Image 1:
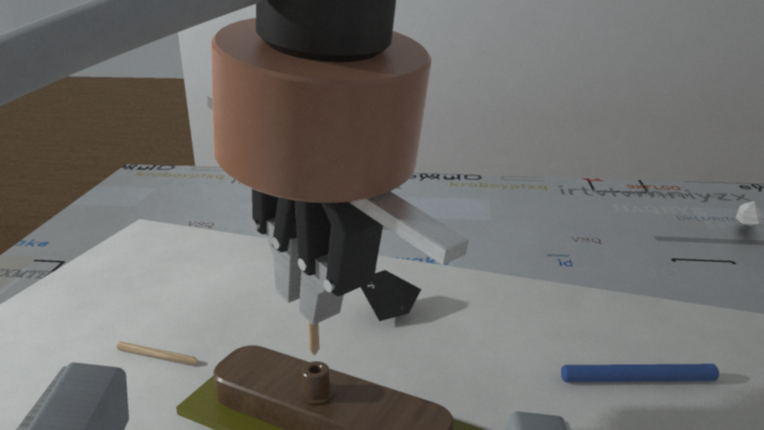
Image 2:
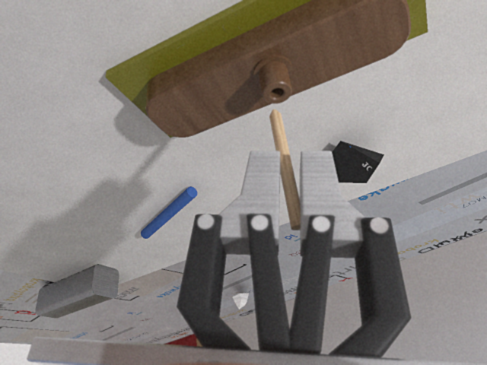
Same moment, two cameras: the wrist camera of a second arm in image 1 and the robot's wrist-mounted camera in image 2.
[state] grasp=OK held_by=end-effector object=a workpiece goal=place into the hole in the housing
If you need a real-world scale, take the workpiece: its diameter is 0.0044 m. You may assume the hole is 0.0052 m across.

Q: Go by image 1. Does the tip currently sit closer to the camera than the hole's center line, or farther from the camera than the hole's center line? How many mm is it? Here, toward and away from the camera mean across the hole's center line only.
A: Closer, 3 mm
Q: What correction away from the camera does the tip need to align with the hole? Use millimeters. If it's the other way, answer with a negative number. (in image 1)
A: 3
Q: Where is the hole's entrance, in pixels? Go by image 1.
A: (315, 368)
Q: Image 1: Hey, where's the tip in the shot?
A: (314, 353)
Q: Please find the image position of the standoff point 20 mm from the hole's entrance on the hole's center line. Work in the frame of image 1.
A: (313, 328)
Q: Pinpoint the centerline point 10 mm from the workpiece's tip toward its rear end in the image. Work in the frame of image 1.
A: (313, 332)
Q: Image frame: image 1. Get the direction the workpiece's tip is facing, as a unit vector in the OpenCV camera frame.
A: [0.00, 0.93, 0.38]
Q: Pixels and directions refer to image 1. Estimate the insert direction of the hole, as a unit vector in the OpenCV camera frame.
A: [0.01, 0.91, 0.41]
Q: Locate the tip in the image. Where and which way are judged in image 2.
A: (274, 110)
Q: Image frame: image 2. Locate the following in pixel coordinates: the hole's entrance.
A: (277, 93)
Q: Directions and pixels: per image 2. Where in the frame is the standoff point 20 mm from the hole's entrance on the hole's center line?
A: (285, 134)
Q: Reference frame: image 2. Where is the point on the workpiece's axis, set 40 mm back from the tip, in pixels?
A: (294, 208)
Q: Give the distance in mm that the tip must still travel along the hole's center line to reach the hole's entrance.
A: 10 mm
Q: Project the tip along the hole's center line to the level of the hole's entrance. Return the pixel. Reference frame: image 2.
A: (270, 91)
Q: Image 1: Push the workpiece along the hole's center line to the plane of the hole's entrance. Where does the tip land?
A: (315, 373)
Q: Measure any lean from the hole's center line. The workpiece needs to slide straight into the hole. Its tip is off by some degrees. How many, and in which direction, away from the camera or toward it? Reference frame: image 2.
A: 1.8 degrees, toward the camera.
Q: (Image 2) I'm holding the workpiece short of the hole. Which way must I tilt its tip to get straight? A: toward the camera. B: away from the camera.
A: B
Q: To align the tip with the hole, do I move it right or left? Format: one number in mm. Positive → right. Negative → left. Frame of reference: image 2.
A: 2
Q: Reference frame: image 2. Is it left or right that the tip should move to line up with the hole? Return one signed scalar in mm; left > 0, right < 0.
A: -2
